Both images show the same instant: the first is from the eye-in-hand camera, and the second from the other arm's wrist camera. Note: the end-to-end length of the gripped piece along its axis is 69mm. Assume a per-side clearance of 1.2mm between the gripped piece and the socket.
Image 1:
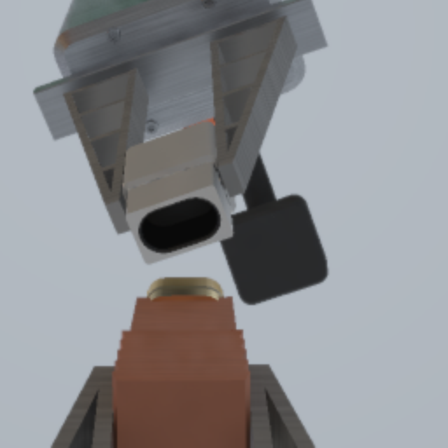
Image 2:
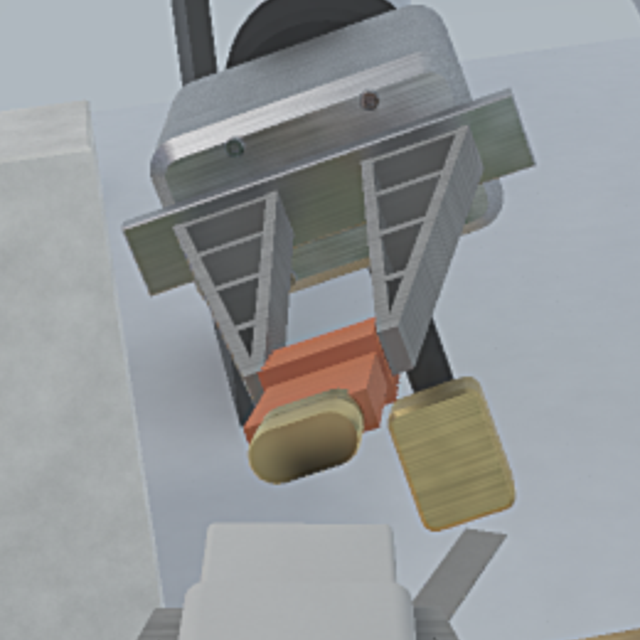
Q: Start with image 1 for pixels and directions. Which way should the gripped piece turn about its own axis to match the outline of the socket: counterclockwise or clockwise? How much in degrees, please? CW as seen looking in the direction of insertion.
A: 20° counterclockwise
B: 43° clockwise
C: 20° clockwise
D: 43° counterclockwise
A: A

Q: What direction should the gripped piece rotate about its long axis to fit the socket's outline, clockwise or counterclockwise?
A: Counterclockwise

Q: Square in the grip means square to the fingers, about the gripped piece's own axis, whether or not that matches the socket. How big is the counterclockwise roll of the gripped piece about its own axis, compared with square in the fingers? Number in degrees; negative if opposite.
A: 0

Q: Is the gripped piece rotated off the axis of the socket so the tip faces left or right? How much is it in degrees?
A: Right, 1°

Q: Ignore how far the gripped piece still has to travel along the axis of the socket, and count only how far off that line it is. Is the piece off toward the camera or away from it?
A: away

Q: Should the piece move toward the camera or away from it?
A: toward

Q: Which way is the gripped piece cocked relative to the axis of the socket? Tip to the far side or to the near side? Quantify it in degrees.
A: Far side, 16°

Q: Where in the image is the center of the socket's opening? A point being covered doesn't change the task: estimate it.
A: (179, 225)

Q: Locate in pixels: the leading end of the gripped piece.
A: (185, 295)

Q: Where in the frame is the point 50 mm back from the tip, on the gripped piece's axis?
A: (182, 374)

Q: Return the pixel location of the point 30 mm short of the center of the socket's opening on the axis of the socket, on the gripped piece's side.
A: (180, 290)

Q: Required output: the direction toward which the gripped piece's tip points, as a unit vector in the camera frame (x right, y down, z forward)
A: [0.01, -0.02, 1.00]

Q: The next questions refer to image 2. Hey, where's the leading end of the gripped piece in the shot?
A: (303, 448)

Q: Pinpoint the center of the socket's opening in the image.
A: (300, 575)

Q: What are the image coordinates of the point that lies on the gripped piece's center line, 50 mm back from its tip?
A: (329, 381)

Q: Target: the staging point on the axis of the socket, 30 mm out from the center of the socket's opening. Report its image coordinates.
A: (303, 457)

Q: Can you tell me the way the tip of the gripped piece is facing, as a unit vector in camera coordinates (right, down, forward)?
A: [-0.09, 0.05, -0.99]

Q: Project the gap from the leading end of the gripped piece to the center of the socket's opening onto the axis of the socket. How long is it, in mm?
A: 27.3 mm

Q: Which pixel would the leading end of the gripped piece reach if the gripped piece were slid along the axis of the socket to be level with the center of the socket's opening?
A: (300, 555)

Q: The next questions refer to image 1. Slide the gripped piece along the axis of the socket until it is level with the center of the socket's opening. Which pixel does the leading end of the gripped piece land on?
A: (183, 235)

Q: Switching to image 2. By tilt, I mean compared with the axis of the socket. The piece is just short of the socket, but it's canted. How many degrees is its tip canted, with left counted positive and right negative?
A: +5°

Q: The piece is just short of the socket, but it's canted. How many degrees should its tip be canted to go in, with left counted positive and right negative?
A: -5°
